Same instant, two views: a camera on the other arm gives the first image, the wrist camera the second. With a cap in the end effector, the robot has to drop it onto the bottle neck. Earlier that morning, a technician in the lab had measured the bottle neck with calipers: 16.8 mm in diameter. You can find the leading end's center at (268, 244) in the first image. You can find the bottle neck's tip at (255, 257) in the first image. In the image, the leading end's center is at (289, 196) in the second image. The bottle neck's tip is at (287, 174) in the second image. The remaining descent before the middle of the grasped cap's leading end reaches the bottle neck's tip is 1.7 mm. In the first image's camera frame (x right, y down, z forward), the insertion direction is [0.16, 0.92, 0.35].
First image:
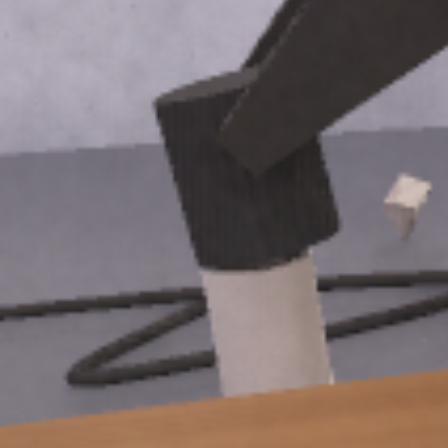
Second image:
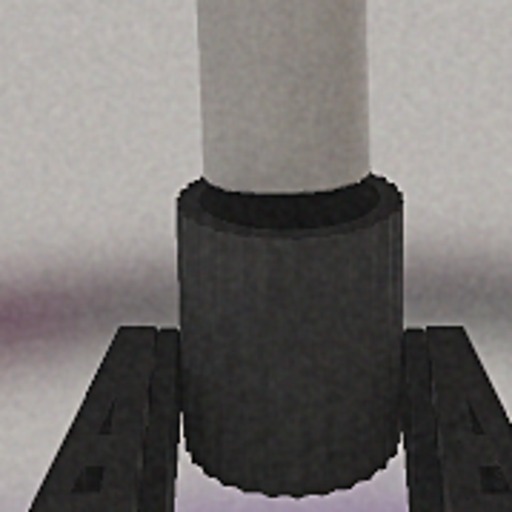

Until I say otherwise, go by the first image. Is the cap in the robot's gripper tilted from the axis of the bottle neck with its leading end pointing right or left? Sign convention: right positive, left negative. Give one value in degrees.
5
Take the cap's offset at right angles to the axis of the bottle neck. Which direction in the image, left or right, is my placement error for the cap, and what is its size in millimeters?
Right, 2.3 mm
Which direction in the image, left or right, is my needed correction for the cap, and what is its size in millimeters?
Left, 2.3 mm
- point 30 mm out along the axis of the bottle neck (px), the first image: (222, 61)
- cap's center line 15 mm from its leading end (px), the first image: (243, 148)
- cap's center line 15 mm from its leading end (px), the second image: (291, 338)
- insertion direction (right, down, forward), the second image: [-0.03, -0.99, -0.10]
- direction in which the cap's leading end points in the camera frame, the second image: [-0.01, -0.98, -0.19]
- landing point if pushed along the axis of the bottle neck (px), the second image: (289, 179)
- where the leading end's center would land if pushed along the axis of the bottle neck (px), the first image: (270, 254)
